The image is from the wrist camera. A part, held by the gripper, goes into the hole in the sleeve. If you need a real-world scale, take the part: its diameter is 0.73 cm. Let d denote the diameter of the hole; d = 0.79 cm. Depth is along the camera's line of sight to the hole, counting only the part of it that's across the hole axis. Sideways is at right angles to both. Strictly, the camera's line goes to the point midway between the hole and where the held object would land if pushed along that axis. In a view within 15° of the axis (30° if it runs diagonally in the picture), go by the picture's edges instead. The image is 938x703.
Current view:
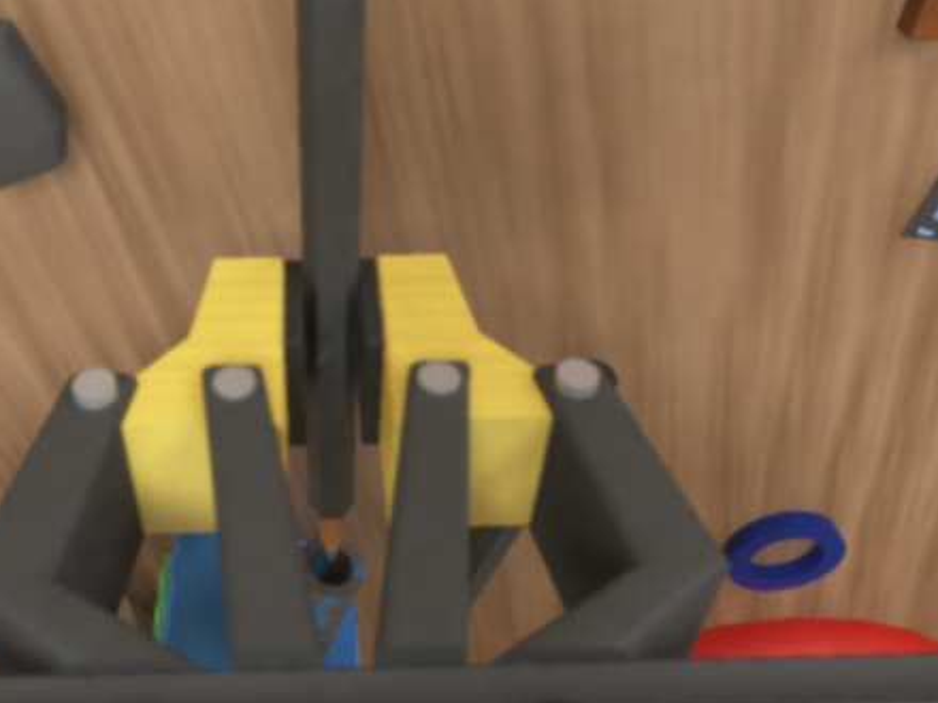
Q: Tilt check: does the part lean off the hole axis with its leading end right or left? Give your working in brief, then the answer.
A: Leading end at [331, 559]
50 mm back along its center line: [331, 345]
If it were straight, that would be at [422, 355]
The difference has a component of 86.7 px left
At about 7.32 px/mm, that's 86.7 / 7.32 = 11.8 mm
Its tail end leans asin(11.8 / 50) = 14° that way, so its leading end points right
=> right
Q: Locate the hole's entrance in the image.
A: [331, 565]
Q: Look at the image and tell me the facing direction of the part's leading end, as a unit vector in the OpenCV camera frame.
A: [0.01, 0.78, 0.63]
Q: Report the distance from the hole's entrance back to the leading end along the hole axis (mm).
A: 2.3 mm
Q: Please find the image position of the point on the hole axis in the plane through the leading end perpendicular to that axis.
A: [334, 557]
